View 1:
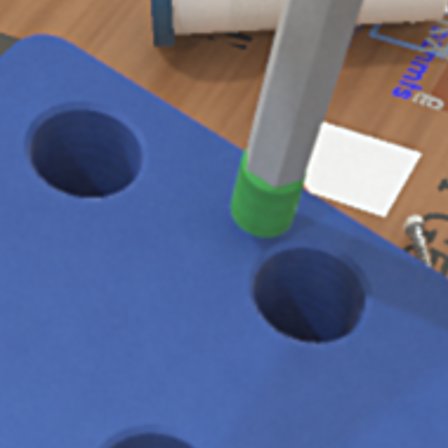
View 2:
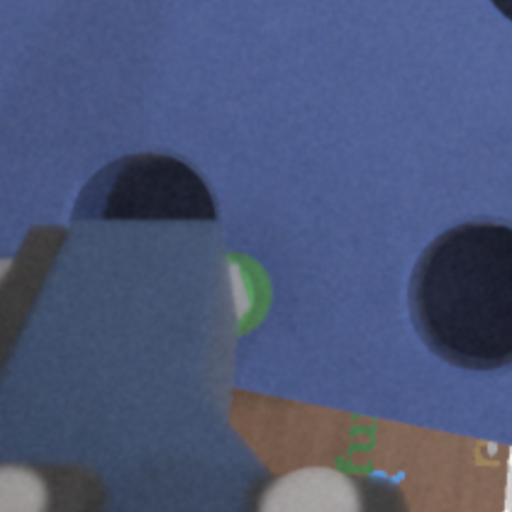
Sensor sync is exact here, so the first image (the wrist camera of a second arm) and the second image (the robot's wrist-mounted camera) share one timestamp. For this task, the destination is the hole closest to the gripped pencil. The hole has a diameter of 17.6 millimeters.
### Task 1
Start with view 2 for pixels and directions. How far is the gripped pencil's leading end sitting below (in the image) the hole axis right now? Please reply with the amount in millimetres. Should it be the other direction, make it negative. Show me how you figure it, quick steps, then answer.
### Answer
Leading end at (232, 294), hole at (140, 225)
Gap along the axis ≈ 1.7 mm
Pushed straight in, it lands at (235, 293)
Its miss has a component of 68.9 px toward the bottom of the picture
Scale that way ≈ 8.49 px/mm
Offset = 68.9 / 8.49 = 8.1 mm
Answer: 8.1
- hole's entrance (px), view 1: (310, 291)
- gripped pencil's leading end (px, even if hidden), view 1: (260, 215)
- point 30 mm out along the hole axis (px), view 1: (362, 143)
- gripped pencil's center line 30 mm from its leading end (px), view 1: (307, 55)
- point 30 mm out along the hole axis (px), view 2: (51, 218)
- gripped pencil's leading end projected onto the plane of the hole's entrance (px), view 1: (258, 223)
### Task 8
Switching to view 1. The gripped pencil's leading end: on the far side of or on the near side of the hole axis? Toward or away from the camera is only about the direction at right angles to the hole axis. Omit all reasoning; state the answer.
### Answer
far side
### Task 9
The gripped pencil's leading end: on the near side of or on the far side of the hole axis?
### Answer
far side
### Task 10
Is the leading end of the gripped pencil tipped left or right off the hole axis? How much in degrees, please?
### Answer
left, 1°
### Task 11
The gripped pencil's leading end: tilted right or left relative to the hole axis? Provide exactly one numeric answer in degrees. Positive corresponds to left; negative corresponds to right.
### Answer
1
